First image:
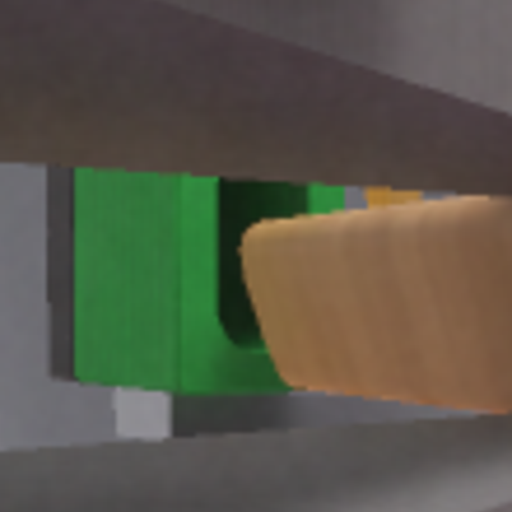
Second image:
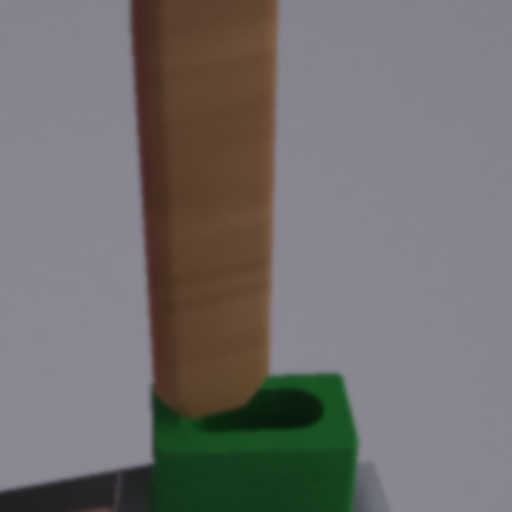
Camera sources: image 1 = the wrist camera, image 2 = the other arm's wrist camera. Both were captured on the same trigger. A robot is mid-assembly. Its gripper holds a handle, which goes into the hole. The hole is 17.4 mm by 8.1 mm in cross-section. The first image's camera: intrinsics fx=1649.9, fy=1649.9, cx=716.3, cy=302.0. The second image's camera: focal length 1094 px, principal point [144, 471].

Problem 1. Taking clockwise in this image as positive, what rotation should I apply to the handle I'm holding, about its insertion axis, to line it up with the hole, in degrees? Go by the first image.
+18.0°

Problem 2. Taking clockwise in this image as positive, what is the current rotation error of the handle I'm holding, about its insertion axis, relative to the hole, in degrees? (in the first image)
-18.0°

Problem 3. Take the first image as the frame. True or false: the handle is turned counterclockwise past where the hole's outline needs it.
True

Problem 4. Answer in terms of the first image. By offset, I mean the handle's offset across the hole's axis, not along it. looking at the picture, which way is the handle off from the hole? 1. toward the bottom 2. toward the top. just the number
1

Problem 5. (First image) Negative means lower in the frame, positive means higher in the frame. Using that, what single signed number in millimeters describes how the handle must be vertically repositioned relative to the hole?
+4.6 mm
